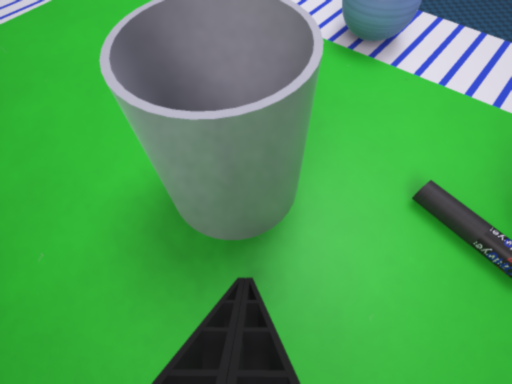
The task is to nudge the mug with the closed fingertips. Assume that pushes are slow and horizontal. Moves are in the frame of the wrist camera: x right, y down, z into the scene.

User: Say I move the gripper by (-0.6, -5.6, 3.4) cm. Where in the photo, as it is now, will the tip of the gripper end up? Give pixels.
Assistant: (238, 186)

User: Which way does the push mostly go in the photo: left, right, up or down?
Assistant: up

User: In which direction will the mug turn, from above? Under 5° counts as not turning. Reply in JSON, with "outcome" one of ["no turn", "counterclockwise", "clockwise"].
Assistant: {"outcome": "no turn"}

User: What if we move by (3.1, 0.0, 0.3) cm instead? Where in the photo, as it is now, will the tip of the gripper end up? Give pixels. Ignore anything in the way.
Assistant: (302, 289)

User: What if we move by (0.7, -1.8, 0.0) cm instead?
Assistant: (259, 256)
